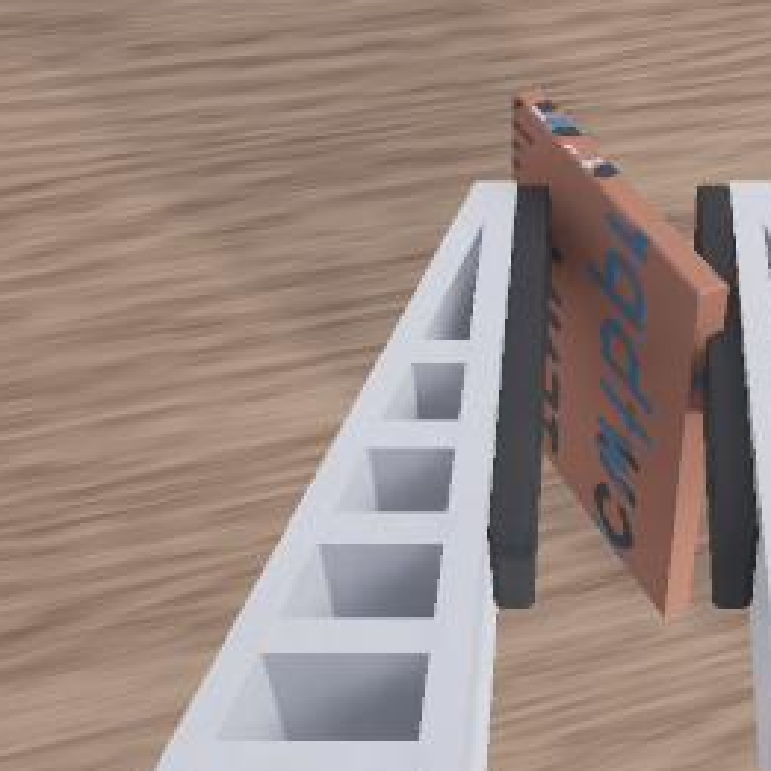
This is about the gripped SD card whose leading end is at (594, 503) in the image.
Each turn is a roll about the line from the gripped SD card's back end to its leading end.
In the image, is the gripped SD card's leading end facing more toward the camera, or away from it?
Away

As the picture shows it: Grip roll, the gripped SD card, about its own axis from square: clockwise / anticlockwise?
Anticlockwise
